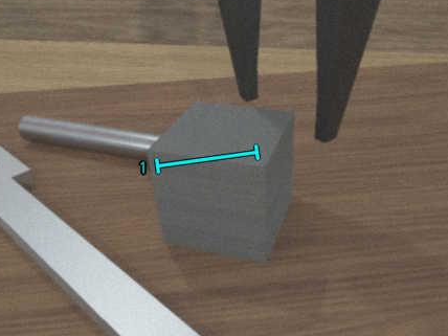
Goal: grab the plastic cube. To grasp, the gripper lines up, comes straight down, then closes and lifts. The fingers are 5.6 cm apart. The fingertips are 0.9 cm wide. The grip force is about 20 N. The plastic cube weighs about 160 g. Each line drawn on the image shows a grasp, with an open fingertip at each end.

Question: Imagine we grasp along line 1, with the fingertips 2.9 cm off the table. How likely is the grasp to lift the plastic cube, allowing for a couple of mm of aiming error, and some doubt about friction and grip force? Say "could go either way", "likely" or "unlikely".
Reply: unlikely
